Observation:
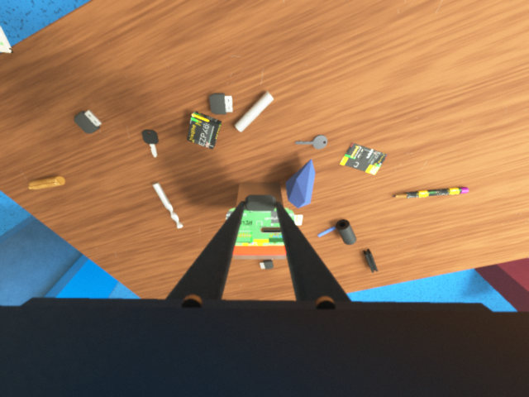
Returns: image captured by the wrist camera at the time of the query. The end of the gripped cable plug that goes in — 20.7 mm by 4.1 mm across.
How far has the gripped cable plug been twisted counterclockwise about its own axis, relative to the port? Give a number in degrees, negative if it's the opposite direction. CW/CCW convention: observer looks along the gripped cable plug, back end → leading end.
-1.1

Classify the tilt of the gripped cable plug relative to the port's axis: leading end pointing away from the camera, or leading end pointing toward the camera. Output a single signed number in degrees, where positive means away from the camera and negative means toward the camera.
0.0

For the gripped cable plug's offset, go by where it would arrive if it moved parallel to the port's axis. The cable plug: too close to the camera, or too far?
Too far

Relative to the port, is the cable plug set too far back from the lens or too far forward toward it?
Too far back from the lens, 17.4 mm.

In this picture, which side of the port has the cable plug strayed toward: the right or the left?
It has strayed toward the left.

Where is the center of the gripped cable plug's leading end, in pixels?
(260, 210)

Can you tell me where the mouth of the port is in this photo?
(272, 229)

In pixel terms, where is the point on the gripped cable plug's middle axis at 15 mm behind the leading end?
(260, 204)

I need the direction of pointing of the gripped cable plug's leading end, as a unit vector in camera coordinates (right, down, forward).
[-0.01, 0.42, 0.91]

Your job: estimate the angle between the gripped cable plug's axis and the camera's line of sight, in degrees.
20.2

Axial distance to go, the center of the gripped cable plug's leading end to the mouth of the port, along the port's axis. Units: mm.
Can't tell exactly at this size: probably 0 to 7 mm. A closer look would settle it.

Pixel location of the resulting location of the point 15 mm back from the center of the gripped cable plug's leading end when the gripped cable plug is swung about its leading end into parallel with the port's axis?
(260, 204)

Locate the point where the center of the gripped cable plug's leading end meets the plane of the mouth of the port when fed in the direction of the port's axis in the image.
(260, 210)

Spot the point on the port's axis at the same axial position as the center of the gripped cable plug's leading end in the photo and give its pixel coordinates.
(272, 229)
